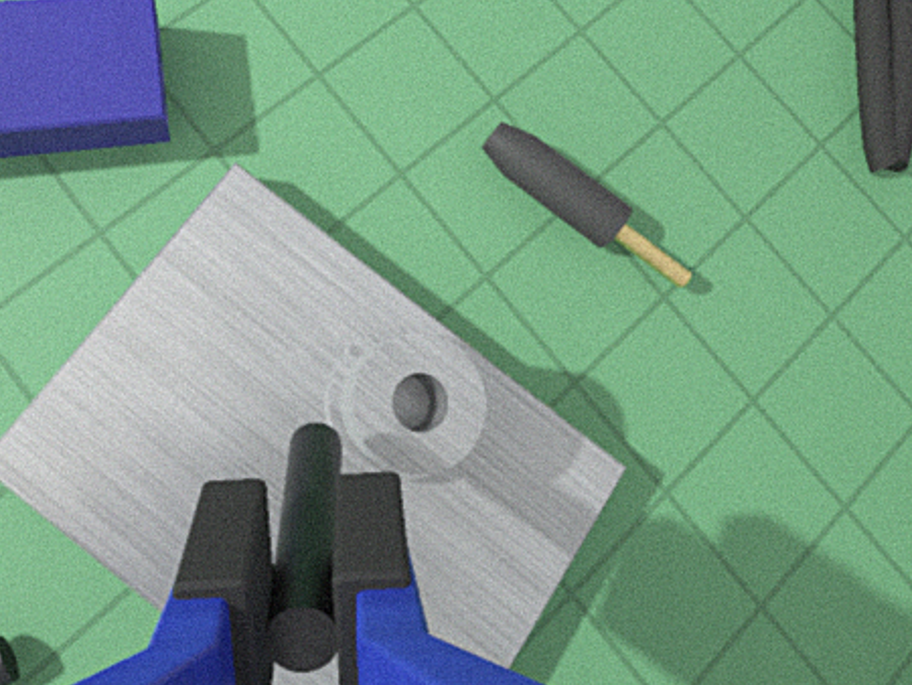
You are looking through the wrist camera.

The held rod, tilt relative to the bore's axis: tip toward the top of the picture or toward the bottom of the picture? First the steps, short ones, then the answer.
Tip at (315, 446)
30 mm back along its center line: (305, 591)
If it were straight, that would be at (345, 460)
The difference has a component of 134.2 px toward the bottom of the picture
At about 9.92 px/mm, that's 134.2 / 9.92 = 13.5 mm
Its rear end leans asin(13.5 / 30) = 27° that way, so its tip points toward the top of the picture
Final answer: Up
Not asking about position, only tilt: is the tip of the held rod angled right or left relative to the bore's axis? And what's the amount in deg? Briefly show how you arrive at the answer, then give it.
Tip at (315, 446)
30 mm back along its center line: (305, 591)
If it were straight, that would be at (345, 460)
The difference has a component of 34.9 px left
At about 9.15 px/mm, that's 34.9 / 9.15 = 3.8 mm
Its rear end leans asin(3.8 / 30) = 7° that way, so its tip points right
Final answer: 7° right
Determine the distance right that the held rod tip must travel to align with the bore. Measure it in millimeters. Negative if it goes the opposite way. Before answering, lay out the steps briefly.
Tip at (315, 446), bore at (420, 402)
Gap along the axis ≈ 8.5 mm
Pushed straight in, it lands at (309, 443)
Its miss has a component of 110.6 px left
Scale that way ≈ 6.41 px/mm
Offset = 110.6 / 6.41 = 17.3 mm
Final answer: 17.3
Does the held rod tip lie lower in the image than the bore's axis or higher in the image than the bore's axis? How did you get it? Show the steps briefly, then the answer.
Tip at (315, 446), bore at (420, 402)
Gap along the axis ≈ 8.5 mm
Pushed straight in, it lands at (309, 443)
Its miss has a component of 40.5 px toward the bottom of the picture
Scale that way ≈ 6.8 px/mm
Offset = 40.5 / 6.8 = 6.0 mm
Final answer: Lower
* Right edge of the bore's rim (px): (448, 402)
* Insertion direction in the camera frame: [-0.16, 0.27, 0.95]
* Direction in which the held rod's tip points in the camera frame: [-0.01, -0.19, 0.98]
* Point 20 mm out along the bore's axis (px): (453, 403)
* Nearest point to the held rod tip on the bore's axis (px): (433, 402)
